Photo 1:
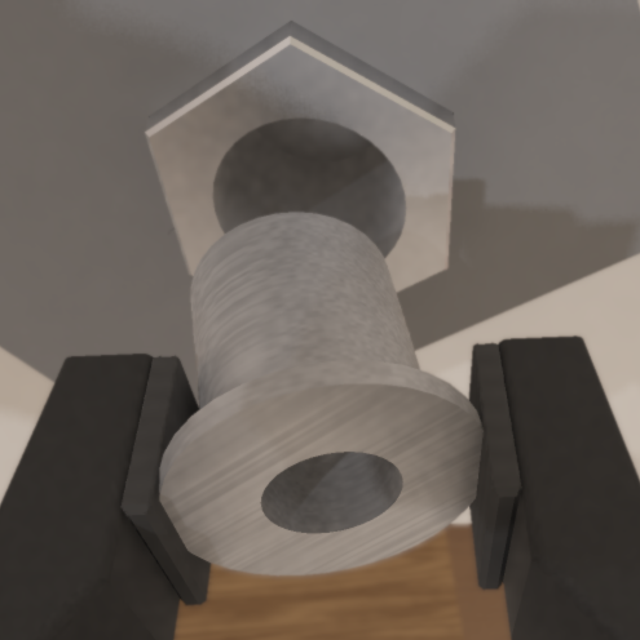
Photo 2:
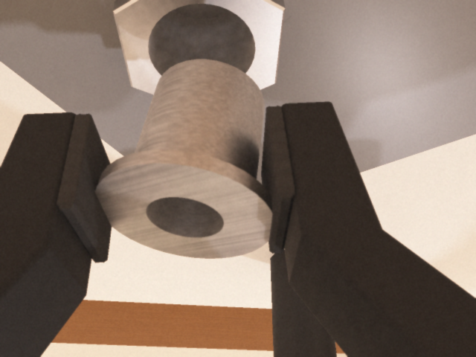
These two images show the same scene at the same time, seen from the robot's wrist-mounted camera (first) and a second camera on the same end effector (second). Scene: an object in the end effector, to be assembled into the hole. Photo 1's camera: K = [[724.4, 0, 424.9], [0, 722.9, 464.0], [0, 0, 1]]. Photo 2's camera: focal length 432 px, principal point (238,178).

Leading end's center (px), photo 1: (294,297)
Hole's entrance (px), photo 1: (311,209)
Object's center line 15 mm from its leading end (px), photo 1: (319,424)
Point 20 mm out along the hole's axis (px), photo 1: (303,353)
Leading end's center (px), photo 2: (210,103)
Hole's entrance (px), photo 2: (202,51)
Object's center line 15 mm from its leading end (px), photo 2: (194,177)
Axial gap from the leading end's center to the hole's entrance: 13.1 mm
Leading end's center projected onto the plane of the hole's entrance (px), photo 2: (208,51)
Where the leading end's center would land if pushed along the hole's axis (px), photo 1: (300,209)
